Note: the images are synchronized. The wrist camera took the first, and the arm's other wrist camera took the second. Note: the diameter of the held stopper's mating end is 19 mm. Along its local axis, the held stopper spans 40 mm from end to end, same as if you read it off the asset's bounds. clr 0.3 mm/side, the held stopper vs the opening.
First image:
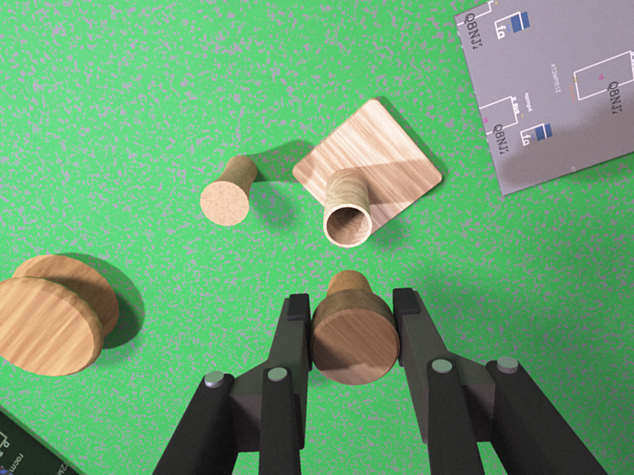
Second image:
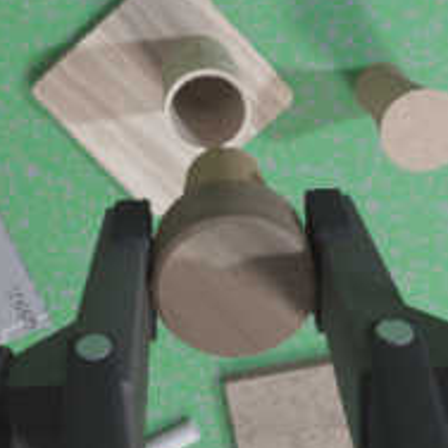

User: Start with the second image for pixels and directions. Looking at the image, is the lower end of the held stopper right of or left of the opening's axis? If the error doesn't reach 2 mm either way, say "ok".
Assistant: ok

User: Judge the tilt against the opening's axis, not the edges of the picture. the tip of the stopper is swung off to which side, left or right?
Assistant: right

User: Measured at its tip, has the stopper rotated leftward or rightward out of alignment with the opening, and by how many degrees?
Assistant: Rightward, 3.1°

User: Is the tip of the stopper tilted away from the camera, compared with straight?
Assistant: No

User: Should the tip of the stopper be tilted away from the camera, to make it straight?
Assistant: Yes
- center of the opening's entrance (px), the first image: (347, 226)
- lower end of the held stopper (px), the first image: (348, 288)
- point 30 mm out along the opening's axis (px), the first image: (348, 259)
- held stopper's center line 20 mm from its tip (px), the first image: (351, 316)
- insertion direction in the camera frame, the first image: [0.04, -0.47, 0.88]
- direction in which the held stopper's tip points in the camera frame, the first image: [0.01, -0.36, 0.93]
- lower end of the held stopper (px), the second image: (223, 180)
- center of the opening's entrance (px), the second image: (207, 111)
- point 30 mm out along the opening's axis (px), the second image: (215, 148)
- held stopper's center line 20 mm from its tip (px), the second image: (228, 230)
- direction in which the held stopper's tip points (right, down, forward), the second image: [0.01, -0.36, 0.93]
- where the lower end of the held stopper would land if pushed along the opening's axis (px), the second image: (208, 111)
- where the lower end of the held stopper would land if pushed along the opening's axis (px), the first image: (347, 226)

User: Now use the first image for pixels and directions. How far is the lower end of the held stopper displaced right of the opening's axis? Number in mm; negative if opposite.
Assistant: -0.1
